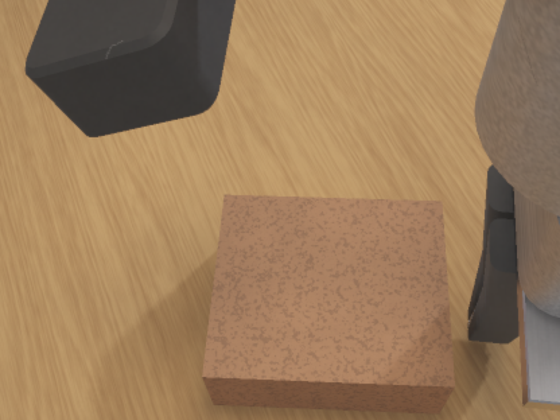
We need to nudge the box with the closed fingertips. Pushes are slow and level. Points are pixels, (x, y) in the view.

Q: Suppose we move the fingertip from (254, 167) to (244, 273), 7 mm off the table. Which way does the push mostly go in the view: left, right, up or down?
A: down

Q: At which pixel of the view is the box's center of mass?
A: (329, 301)

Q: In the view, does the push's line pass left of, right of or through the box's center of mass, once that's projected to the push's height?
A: Left of it

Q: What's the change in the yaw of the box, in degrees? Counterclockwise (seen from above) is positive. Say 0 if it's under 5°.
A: 22
